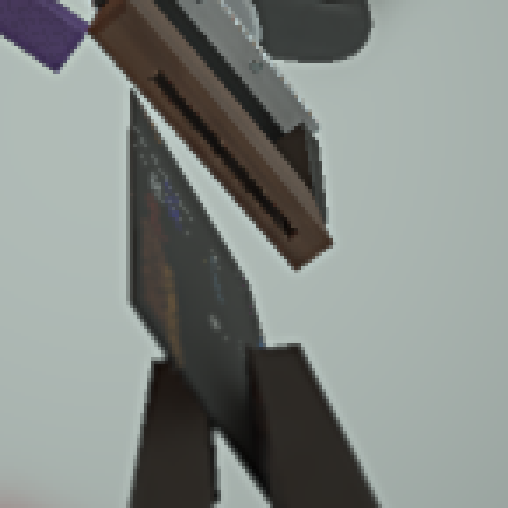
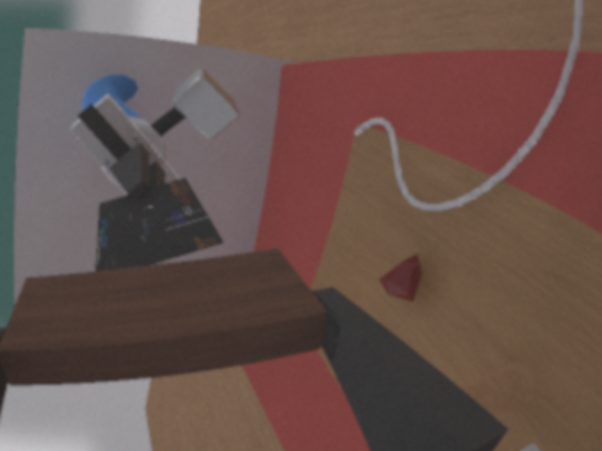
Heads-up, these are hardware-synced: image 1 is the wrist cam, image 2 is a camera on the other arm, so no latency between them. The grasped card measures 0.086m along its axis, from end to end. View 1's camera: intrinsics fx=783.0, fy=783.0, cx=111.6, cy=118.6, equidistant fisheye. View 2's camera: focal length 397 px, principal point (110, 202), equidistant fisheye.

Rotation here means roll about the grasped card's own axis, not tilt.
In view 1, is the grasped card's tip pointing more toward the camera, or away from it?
away
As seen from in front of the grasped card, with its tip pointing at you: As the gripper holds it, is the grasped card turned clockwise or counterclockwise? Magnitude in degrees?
clockwise, 23°
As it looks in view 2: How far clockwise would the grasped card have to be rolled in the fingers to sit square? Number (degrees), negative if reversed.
-23
